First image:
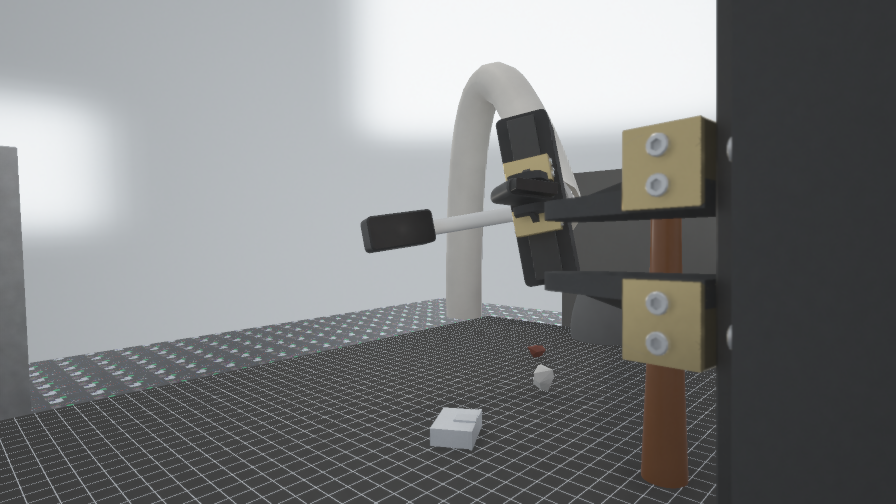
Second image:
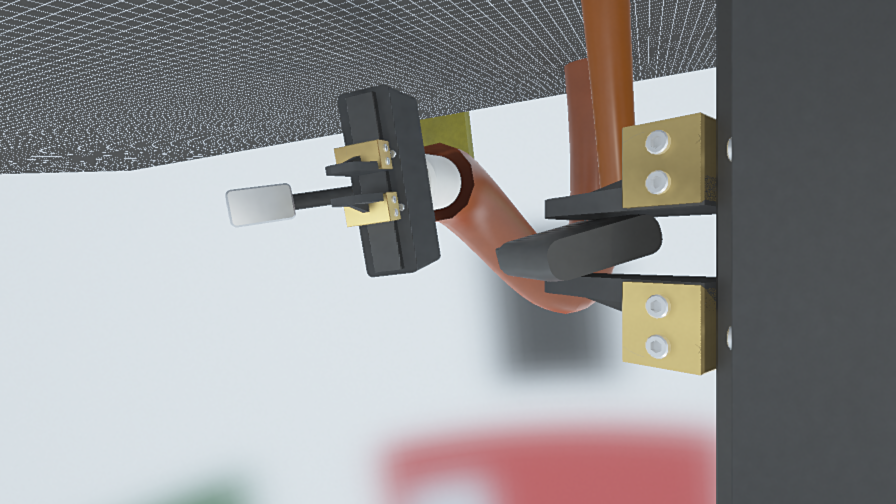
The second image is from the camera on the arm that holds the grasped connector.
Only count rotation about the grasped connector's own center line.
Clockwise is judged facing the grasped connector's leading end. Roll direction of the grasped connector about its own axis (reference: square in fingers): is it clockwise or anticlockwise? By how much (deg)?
16 degrees clockwise
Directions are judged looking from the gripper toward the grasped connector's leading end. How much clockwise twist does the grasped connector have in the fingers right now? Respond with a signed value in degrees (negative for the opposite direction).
-16
